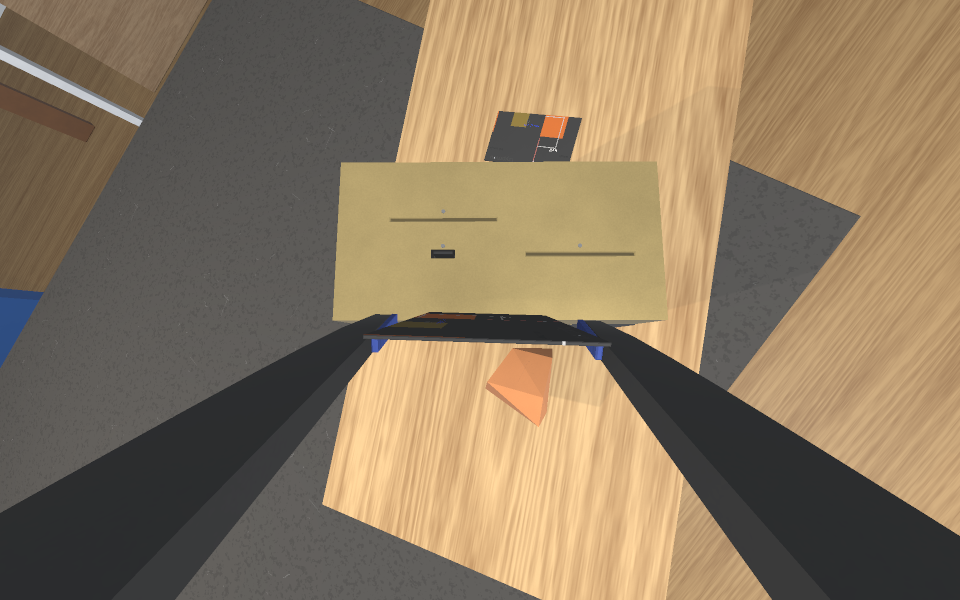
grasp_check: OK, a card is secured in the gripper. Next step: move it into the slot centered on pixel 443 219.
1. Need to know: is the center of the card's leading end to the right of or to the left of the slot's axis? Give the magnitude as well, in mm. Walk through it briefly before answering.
Tip at [487, 314], slot at [443, 219]
Gap along the axis ≈ 9.3 mm
Pushed straight in, it lands at [487, 316]
Its miss has a component of 44.2 px to the right
Scale that way ≈ 1.98 px/mm
Offset = 44.2 / 1.98 = 22.3 mm
Answer: 22.3 mm right

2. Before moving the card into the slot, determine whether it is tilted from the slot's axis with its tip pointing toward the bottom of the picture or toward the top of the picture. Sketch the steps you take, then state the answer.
Tip at [487, 314]
50 mm back along its center line: [486, 324]
If it were straight, that would be at [489, 301]
The difference has a component of 23.2 px toward the bottom of the picture
At about 3.09 px/mm, that's 23.2 / 3.09 = 7.5 mm
Its back end leans asin(7.5 / 50) = 9° that way, so its tip points toward the top of the picture
Answer: Up

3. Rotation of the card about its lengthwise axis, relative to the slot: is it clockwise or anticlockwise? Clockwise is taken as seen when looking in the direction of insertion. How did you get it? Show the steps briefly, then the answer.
Across its tip, its midline runs from [432, 312] to [542, 316]
Matched to the slot, that would run from [432, 314] to [542, 314]
So it's rolled about 2° clockwise
Answer: Clockwise

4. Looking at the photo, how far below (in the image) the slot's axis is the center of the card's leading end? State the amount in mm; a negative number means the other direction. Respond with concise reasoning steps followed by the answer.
Tip at [487, 314], slot at [443, 219]
Gap along the axis ≈ 9.3 mm
Pushed straight in, it lands at [487, 316]
Its miss has a component of 96.9 px toward the bottom of the picture
Scale that way ≈ 1.94 px/mm
Offset = 96.9 / 1.94 = 49.9 mm
Answer: +49.9
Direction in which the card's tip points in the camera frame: [0.02, -0.02, 1.00]
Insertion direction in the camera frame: [0.01, 0.13, 0.99]
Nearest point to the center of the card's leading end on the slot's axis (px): [441, 212]
